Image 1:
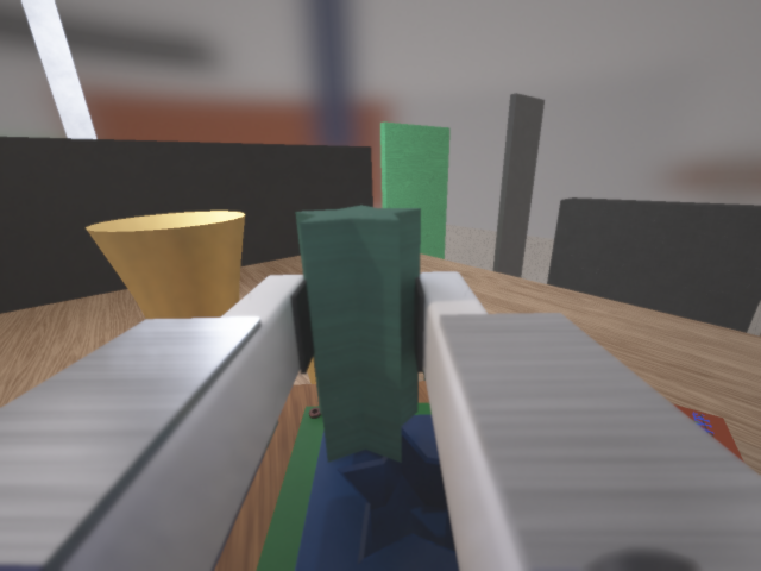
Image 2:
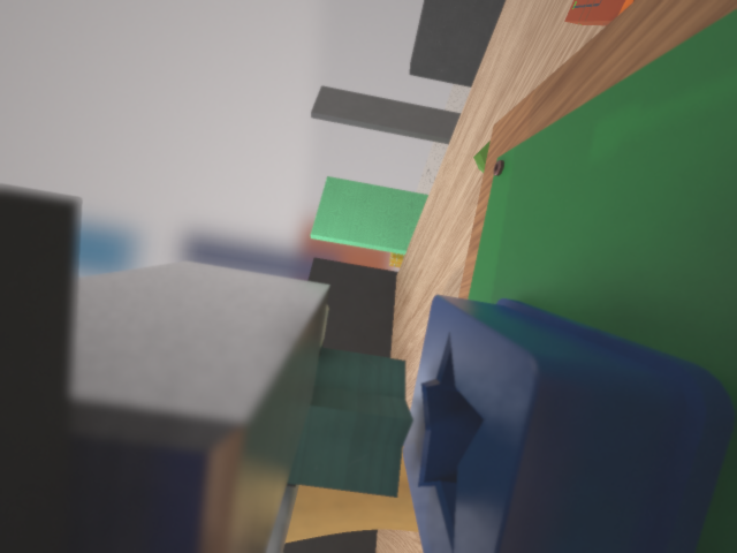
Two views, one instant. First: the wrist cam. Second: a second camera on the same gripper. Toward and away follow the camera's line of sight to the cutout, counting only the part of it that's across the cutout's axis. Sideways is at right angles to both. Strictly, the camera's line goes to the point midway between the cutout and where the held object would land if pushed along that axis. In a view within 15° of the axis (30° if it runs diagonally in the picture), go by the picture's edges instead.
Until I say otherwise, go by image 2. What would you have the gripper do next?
Shift the held insert 20.2 mm toward the camera. Then push it straight in.
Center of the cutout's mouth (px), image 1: (407, 488)
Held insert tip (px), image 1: (367, 424)
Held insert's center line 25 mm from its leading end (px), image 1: (363, 353)
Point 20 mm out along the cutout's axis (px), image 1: (407, 427)
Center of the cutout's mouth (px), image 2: (440, 427)
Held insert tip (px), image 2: (398, 423)
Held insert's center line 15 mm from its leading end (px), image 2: (343, 415)
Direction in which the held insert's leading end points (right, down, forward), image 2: [0.98, 0.17, 0.05]
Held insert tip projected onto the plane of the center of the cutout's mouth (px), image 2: (415, 425)
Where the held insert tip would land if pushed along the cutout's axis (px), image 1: (368, 436)
